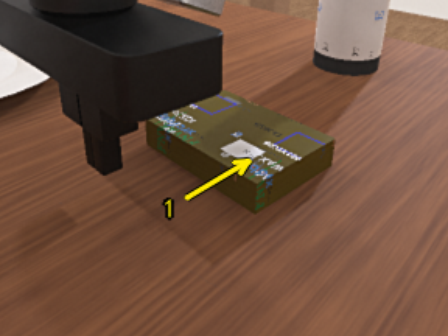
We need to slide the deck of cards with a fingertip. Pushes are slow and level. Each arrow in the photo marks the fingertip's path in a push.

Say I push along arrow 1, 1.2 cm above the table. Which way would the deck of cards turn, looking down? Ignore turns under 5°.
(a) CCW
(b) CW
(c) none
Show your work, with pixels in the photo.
The push goes from [187, 197] to [248, 161].
In the photo, it goes mostly right.
The center of mass is at [237, 141].
The push's line passes below the center of mass.
Pushing right, below the center of mass, turns it counterclockwise.
Answer: a
